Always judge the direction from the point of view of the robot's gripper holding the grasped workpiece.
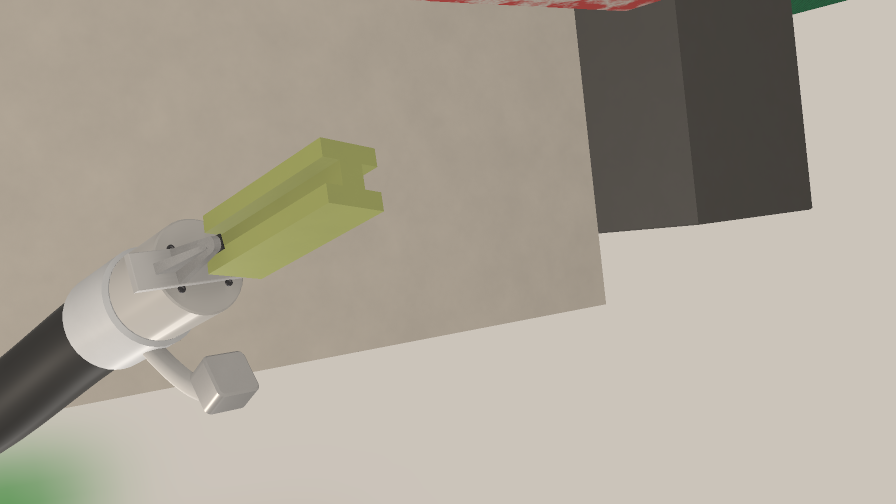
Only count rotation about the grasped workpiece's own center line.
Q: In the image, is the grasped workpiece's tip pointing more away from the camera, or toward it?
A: toward
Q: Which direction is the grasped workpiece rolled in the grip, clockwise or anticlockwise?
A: anticlockwise
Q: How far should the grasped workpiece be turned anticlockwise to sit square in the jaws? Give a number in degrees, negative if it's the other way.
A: -11
